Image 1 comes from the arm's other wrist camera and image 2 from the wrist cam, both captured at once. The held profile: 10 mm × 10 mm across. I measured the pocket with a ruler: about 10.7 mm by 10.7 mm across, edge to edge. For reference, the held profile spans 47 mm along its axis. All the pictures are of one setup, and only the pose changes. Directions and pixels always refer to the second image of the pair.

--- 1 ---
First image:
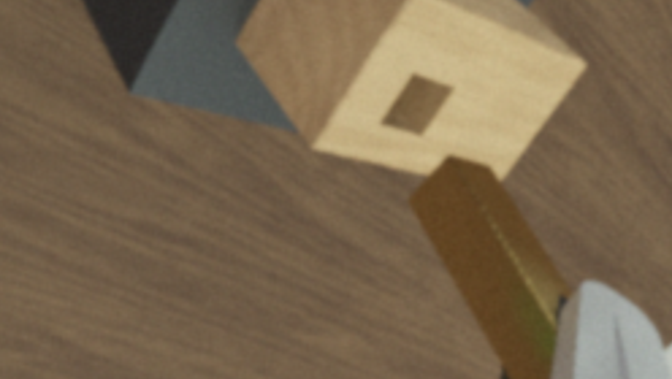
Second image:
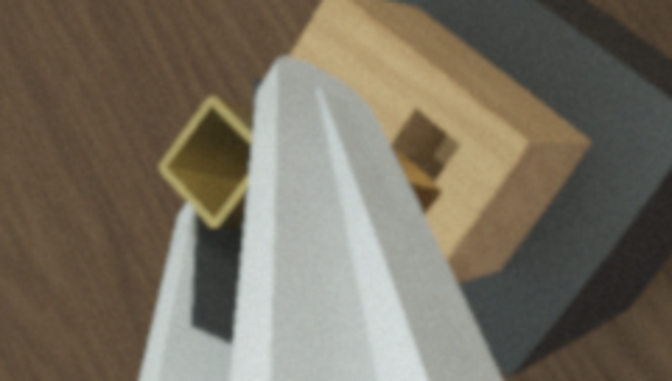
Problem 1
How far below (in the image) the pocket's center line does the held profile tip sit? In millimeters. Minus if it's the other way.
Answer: 6.8
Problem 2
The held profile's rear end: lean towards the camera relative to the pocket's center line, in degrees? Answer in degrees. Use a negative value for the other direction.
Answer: 5
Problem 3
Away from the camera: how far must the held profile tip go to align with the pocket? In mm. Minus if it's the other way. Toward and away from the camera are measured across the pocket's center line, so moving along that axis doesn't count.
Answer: 8.1
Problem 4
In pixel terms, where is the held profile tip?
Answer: (397, 196)
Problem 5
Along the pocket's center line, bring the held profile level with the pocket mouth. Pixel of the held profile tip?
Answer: (466, 190)

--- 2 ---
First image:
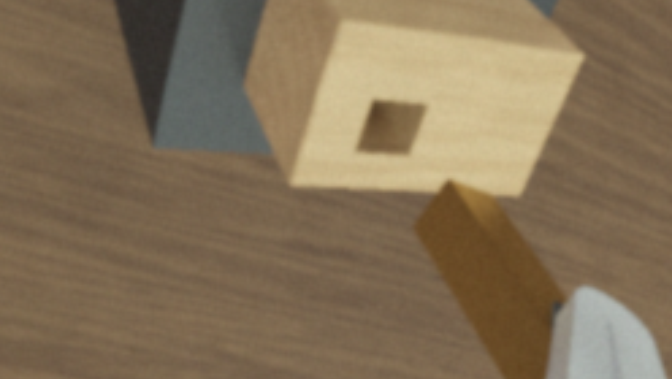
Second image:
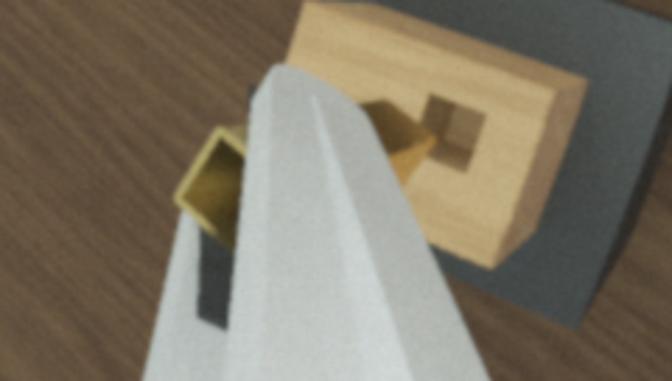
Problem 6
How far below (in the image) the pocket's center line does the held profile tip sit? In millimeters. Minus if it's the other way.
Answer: -1.0
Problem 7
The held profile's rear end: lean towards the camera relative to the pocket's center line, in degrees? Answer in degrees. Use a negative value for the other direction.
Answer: 0
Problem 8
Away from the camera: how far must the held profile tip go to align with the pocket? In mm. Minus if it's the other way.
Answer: -1.1
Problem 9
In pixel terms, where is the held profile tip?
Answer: (391, 144)
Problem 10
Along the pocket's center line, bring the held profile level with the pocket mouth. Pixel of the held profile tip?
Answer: (440, 129)

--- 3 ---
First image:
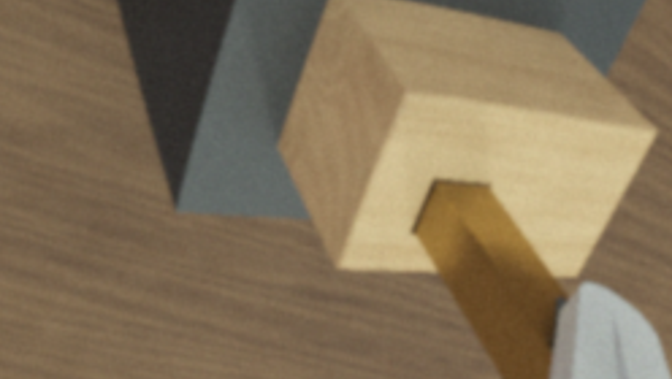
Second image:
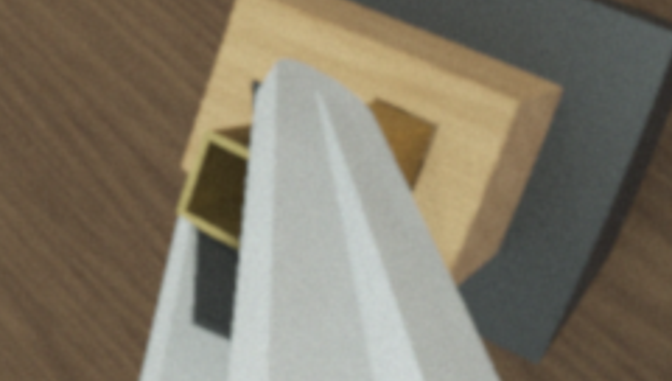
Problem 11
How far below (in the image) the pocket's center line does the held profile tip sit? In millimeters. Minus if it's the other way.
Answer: -0.1
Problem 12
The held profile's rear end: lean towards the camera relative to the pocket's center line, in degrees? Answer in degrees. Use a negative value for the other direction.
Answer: 0
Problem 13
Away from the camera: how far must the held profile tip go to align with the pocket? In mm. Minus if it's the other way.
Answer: -0.1
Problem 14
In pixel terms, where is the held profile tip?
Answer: (391, 144)
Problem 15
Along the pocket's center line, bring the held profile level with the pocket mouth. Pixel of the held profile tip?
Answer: (393, 144)

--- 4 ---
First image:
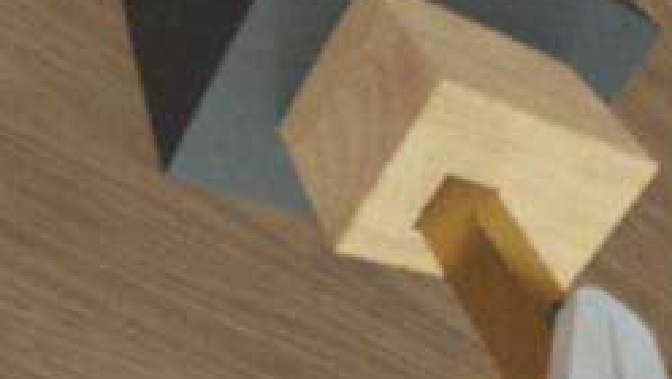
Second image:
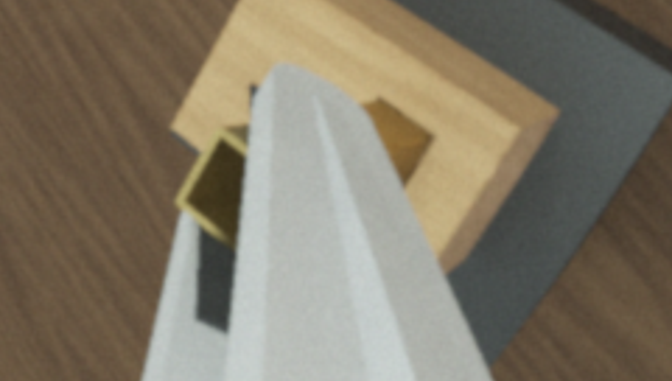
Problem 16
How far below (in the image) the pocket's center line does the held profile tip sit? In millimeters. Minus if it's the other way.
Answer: -0.1
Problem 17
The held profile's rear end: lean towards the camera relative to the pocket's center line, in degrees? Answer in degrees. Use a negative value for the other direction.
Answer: 0
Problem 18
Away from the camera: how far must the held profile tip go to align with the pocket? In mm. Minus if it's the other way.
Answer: -0.1
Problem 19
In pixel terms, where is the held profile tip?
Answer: (387, 145)
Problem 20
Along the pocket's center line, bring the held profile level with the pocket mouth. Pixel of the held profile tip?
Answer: (388, 145)
